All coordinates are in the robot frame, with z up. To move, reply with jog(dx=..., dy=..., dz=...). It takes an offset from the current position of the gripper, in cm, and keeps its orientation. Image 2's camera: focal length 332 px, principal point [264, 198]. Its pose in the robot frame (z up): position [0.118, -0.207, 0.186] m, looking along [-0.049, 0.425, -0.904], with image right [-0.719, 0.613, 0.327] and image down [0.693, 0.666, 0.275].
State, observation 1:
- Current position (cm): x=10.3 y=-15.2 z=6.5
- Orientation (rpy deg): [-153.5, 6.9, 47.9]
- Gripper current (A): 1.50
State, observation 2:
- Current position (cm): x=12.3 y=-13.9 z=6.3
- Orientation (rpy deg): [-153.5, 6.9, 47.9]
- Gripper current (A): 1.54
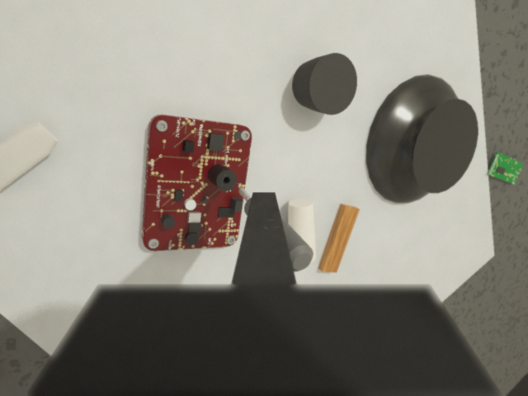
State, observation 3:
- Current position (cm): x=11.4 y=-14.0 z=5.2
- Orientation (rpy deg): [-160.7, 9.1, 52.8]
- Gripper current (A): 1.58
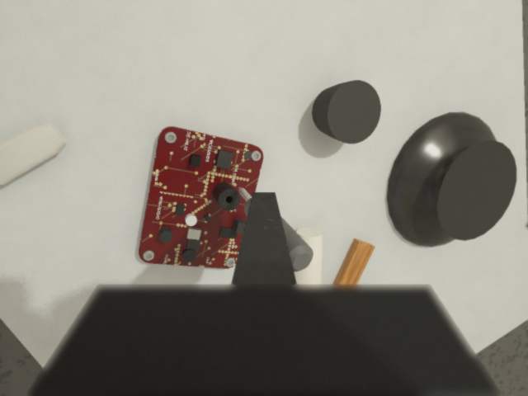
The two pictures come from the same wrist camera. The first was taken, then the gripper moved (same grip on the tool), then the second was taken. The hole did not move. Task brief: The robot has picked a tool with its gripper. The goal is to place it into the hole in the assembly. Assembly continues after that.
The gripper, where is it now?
x=11.4 y=-14.0 z=5.2
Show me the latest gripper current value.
1.58 A
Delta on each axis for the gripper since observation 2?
x=-0.9 y=-0.1 z=-1.1
